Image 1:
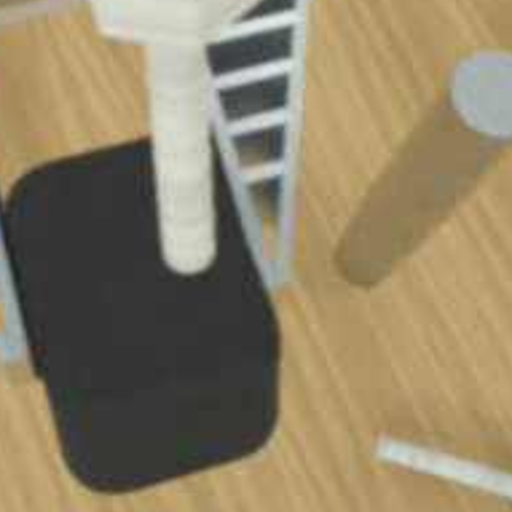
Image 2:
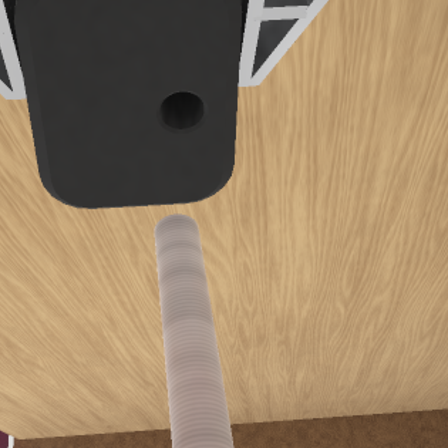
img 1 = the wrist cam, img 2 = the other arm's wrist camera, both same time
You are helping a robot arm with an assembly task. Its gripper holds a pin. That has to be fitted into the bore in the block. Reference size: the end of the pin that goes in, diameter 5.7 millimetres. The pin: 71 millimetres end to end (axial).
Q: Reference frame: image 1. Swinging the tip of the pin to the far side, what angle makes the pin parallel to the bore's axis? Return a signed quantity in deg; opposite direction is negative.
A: 0
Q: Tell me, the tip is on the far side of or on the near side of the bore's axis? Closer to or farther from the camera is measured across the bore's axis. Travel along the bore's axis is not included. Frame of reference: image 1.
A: near side
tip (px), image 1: x=188, y=250
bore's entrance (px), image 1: x=189, y=251
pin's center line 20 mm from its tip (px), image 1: x=181, y=139
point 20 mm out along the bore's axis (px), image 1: x=182, y=152
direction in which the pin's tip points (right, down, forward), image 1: [0.04, 0.70, 0.71]
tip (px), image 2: x=176, y=230
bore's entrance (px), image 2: x=182, y=112
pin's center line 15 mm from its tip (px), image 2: x=188, y=325
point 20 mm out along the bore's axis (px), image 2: x=198, y=211
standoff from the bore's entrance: 14 mm
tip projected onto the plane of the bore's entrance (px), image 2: x=168, y=163
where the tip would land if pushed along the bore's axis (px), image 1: x=193, y=315
